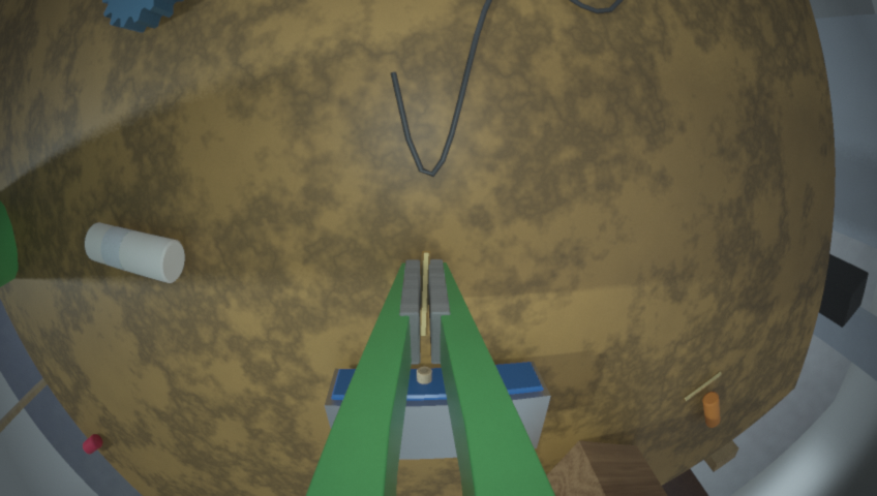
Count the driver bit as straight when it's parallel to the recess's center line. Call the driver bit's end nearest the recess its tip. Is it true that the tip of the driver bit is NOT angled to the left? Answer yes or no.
no

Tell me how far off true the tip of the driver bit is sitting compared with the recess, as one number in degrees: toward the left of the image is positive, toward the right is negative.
3°

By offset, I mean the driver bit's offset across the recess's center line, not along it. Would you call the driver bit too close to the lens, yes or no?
No

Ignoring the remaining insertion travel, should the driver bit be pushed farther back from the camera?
No.

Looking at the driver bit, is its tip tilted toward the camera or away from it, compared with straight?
toward

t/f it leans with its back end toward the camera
false

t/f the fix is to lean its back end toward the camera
true
